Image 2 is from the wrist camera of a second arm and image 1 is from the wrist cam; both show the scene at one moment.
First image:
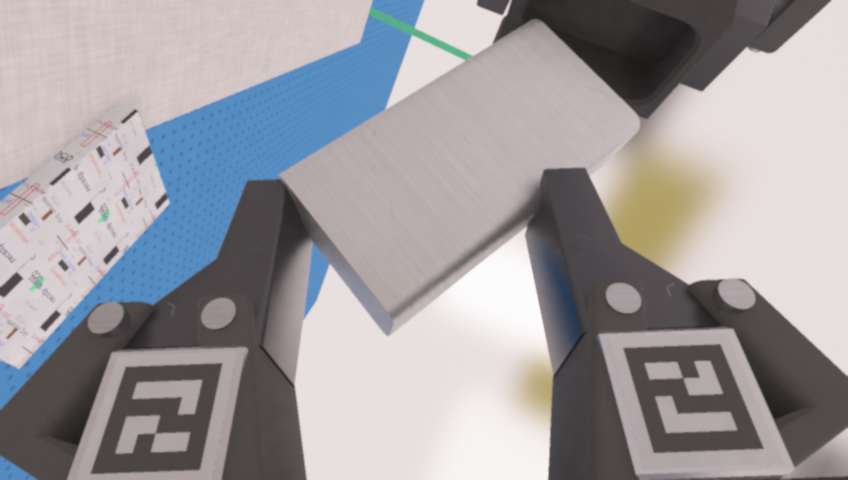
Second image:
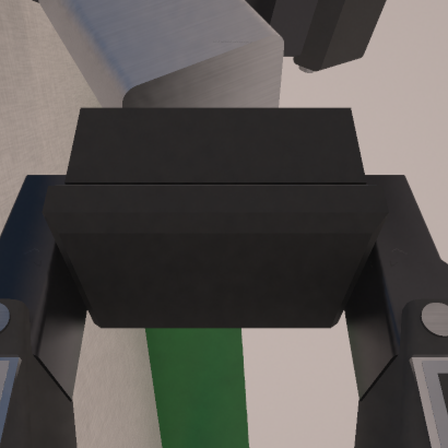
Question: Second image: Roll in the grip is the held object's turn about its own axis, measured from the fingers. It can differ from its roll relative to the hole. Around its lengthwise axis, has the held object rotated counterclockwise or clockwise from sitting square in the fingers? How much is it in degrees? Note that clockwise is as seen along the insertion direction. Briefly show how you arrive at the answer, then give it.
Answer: Across its tip, its midline runs from (129,137) to (281,77)
Square in the fingers, that would run from (128,122) to (278,91)
So it's rolled about 12° clockwise
Answer: 12° clockwise
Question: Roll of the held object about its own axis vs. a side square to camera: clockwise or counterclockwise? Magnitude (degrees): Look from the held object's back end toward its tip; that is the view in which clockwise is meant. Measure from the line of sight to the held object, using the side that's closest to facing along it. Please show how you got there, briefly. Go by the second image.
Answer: Across its tip, its midline runs from (129,137) to (281,77)
Square to the camera, that would run from (143,160) to (276,48)
So it's rolled about 26° counterclockwise
Answer: 26° counterclockwise
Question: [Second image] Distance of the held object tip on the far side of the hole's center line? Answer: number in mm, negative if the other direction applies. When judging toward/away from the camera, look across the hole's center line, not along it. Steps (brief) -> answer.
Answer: Tip at (208,106), hole at (215,171)
Gap along the axis ≈ 13.6 mm
Pushed straight in, it lands at (207,159)
Its miss has a component of 12.8 px to the near side
Scale that way ≈ 3.94 px/mm
Offset = 12.8 / 3.94 = 3.2 mm
Answer: -3.2
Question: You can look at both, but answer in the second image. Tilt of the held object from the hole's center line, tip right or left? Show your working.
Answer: Tip at (208,106)
30 mm back along its center line: (144,23)
If it were straight, that would be at (209,13)
The difference has a component of 64.5 px left
At about 4.58 px/mm, that's 64.5 / 4.58 = 14.1 mm
Its back end leans asin(14.1 / 30) = 28° that way, so its tip points right
Answer: right
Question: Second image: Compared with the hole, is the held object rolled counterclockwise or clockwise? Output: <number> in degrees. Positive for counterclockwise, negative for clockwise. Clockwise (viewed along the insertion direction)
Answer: -2
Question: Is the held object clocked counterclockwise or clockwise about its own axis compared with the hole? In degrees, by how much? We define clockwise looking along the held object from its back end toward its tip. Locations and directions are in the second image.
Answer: 2° clockwise
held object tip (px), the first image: (566,97)
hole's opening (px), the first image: (594,45)
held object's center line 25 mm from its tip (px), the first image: (483,156)
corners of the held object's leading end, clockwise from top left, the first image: (532,12), (646,123), (596,172), (504,77)
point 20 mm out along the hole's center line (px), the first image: (570,112)
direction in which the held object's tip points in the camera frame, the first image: [0.77, -0.57, 0.30]
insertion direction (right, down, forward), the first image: [0.38, -0.85, 0.37]
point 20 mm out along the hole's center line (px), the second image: (215,97)
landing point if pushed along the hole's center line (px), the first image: (582,54)
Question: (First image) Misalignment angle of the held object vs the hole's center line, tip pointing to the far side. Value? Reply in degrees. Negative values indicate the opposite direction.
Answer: 5
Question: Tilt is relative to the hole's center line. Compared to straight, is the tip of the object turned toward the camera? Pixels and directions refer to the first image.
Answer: No
